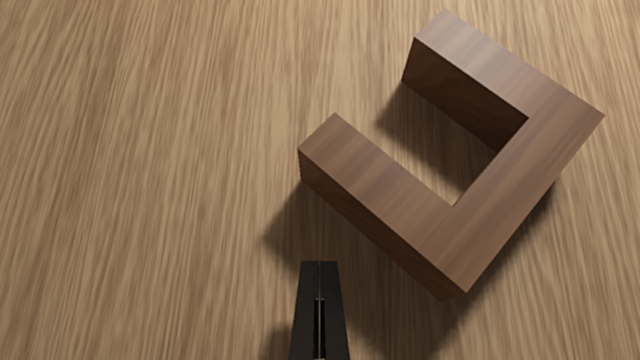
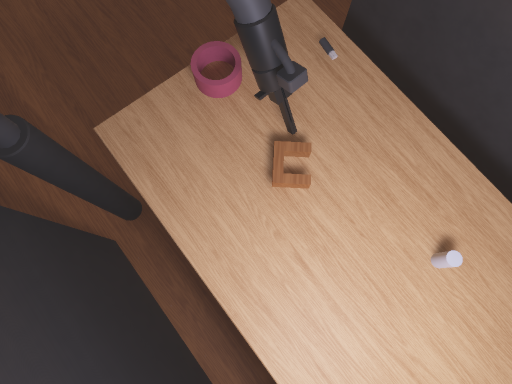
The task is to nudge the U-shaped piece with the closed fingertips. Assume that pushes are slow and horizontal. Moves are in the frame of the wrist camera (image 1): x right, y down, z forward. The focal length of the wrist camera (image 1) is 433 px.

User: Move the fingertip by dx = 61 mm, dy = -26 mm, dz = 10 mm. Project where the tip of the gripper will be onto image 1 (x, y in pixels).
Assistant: (490, 203)

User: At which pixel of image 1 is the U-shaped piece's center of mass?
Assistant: (455, 159)

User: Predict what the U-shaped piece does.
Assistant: It slides, and turns counterclockwise by about 20° (seen from above).
